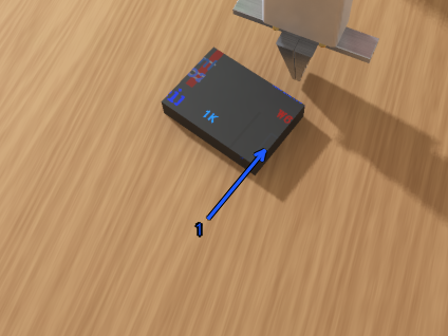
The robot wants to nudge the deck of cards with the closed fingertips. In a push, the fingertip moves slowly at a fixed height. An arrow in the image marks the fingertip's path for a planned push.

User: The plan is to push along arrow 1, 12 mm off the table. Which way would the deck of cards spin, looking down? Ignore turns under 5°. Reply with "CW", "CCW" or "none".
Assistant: CCW
